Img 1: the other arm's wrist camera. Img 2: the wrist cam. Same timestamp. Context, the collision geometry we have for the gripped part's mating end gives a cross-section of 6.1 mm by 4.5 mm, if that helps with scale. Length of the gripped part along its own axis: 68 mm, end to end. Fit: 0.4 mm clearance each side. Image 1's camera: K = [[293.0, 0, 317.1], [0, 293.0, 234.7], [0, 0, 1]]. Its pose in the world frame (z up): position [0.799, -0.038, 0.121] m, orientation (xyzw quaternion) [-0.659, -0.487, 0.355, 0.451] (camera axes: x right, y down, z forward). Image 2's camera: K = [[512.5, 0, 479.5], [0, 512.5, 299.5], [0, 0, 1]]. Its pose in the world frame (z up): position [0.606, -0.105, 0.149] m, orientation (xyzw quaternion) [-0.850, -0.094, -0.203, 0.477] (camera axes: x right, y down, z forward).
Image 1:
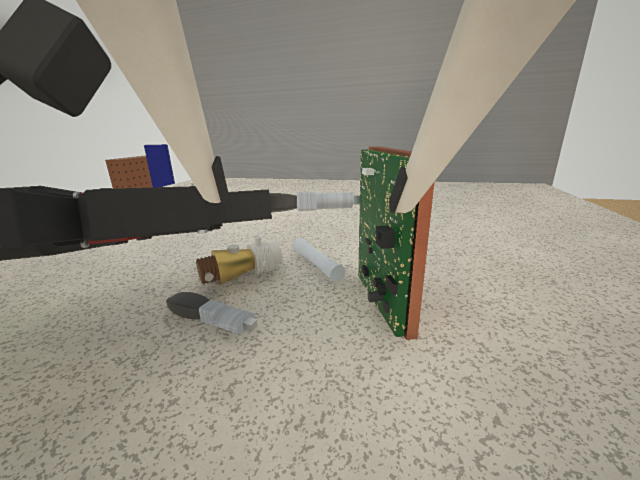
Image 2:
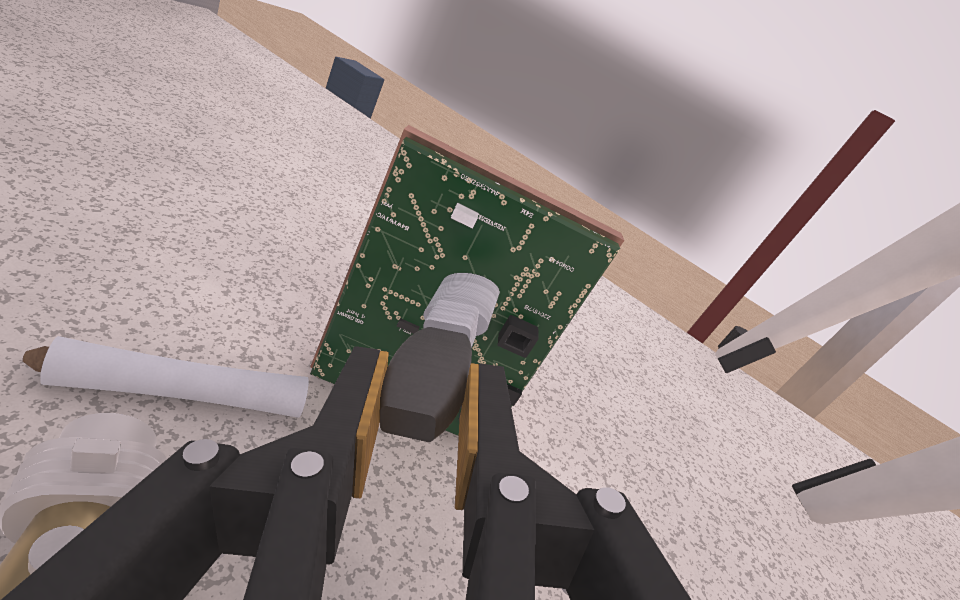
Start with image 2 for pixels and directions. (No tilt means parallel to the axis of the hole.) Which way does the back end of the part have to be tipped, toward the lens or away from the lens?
Away from the lens
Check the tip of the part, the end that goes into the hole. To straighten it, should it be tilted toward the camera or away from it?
Toward the camera
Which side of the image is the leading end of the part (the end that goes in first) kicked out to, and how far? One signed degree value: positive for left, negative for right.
-5.8°
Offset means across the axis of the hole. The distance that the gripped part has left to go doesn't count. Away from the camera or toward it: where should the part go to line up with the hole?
Away from it
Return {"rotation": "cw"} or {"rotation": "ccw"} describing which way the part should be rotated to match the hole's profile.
{"rotation": "cw"}
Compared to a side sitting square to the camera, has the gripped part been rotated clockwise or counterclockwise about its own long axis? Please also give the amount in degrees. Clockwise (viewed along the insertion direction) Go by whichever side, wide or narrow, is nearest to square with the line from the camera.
counterclockwise, 16.0 degrees
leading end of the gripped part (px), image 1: (360, 199)
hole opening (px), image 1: (379, 237)
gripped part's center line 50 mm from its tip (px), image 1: (275, 202)
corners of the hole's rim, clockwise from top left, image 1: (377, 230), (381, 234), (381, 244), (376, 239)
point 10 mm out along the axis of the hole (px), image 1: (361, 238)
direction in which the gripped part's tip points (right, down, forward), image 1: [1.00, -0.04, 0.03]
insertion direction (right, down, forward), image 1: [0.99, -0.08, 0.13]
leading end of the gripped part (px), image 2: (474, 280)
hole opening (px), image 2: (517, 341)
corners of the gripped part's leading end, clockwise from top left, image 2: (465, 272), (484, 275), (482, 288), (463, 285)
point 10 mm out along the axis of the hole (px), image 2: (517, 359)
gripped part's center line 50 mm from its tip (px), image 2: (432, 370)
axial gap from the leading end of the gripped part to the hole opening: 3.6 mm
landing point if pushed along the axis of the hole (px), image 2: (475, 275)
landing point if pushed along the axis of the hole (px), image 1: (366, 199)
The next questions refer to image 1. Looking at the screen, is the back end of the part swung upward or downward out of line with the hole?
upward
